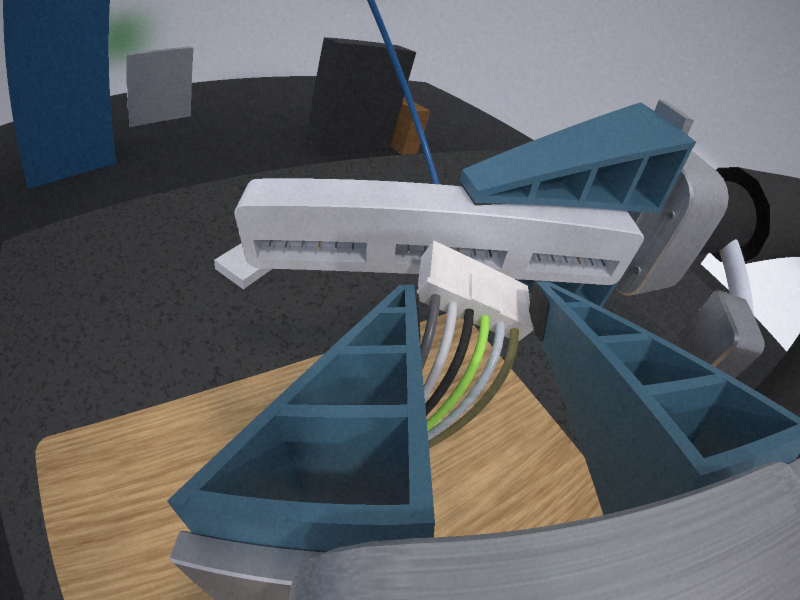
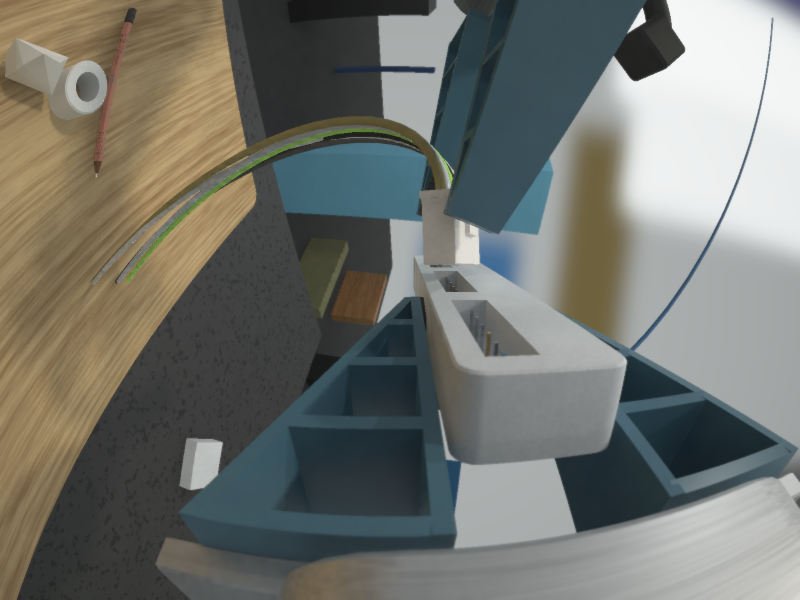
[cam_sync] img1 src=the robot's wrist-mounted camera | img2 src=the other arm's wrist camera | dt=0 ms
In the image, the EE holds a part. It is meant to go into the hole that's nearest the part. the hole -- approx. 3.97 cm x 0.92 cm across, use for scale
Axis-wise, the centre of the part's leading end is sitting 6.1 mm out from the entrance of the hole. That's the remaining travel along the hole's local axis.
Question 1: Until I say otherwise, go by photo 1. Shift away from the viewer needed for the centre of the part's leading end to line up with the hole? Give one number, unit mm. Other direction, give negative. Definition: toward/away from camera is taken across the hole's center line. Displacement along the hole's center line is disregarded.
-3.0
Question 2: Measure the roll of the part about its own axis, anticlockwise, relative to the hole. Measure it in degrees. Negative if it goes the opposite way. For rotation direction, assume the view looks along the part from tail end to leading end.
-21
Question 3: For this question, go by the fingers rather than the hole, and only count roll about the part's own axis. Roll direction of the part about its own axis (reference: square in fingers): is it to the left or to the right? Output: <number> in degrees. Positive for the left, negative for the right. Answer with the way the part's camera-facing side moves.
-27
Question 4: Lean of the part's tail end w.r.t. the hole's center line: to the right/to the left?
left
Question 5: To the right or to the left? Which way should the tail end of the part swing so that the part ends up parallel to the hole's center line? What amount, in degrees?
8° right
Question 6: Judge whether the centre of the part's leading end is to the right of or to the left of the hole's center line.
right
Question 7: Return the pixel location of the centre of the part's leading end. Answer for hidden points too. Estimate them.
[476, 270]
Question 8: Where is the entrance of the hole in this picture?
[451, 257]
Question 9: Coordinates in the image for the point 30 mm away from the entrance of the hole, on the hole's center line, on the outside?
[462, 325]
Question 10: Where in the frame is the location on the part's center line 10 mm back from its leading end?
[477, 292]
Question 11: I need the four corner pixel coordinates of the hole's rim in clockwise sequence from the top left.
[396, 244], [507, 250], [501, 269], [394, 263]
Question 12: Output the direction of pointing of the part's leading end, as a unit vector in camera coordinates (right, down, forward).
[0.12, -0.76, 0.64]
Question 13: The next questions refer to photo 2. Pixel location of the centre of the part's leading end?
[455, 264]
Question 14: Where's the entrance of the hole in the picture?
[452, 279]
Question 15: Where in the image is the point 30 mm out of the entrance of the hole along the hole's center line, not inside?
[453, 187]
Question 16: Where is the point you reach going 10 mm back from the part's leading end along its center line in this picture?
[454, 232]
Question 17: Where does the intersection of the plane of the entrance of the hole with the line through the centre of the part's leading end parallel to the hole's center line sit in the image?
[455, 284]
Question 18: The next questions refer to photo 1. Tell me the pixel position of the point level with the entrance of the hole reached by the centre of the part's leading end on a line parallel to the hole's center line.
[474, 258]
